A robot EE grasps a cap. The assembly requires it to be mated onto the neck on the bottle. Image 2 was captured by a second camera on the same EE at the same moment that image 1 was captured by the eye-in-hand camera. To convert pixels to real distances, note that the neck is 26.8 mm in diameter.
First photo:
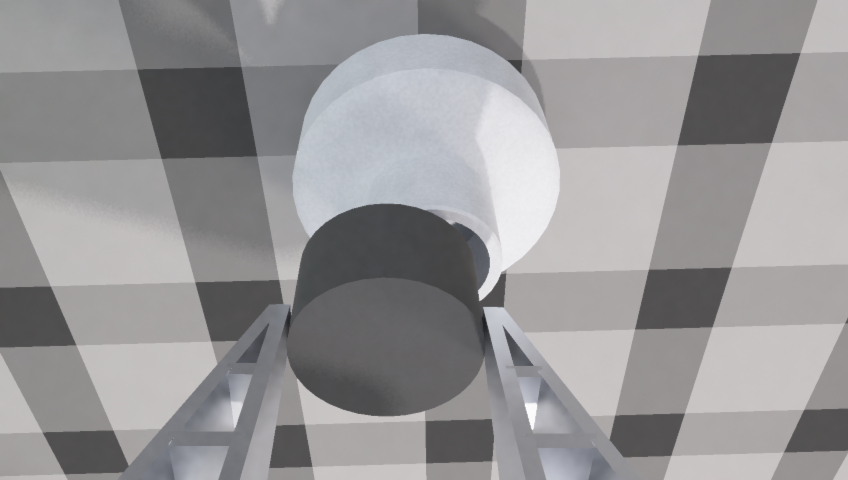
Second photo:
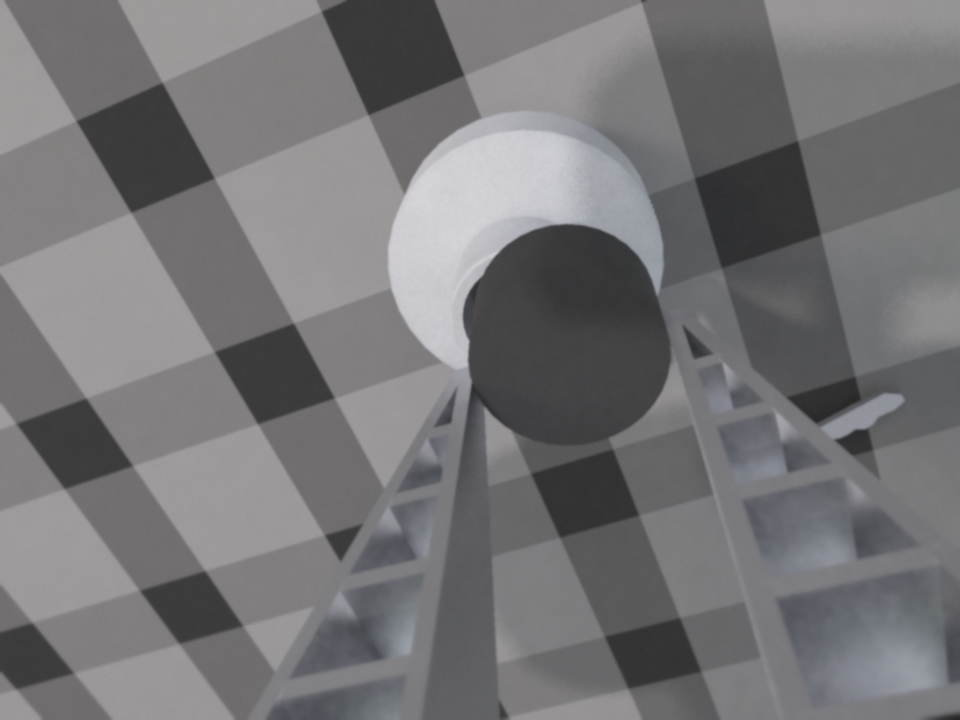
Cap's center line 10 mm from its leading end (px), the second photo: x=566, y=334
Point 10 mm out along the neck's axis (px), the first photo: x=432, y=303
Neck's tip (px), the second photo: x=523, y=318
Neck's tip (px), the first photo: x=430, y=266
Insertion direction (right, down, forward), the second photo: [0.06, -0.47, 0.88]
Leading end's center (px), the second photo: x=564, y=309
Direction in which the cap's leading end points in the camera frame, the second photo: [0.06, -0.47, 0.88]
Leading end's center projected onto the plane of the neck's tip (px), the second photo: x=564, y=304
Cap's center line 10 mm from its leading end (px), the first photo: x=387, y=312

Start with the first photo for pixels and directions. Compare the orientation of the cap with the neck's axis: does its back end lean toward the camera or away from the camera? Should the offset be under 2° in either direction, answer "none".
none
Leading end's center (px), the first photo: x=387, y=274
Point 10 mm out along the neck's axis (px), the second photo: x=522, y=343
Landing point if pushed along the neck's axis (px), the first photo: x=387, y=267

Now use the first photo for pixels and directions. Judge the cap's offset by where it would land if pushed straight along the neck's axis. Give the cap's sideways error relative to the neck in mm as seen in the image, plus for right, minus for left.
-8 mm

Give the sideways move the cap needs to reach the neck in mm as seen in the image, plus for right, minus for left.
+8 mm
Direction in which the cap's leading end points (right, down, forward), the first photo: [-0.02, -0.61, 0.79]

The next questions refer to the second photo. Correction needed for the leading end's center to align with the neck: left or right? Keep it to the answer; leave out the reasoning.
Left

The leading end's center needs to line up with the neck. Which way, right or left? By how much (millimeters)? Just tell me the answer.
7 mm left
